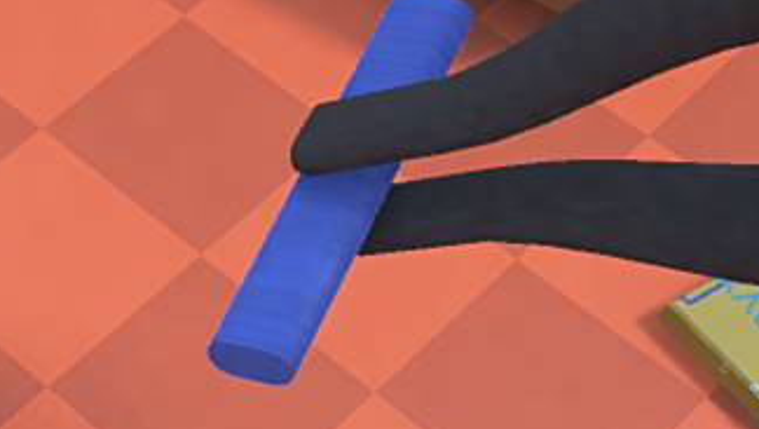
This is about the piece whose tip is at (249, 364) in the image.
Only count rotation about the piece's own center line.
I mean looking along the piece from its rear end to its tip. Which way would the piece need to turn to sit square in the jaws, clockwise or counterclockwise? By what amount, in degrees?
clockwise, 24 degrees
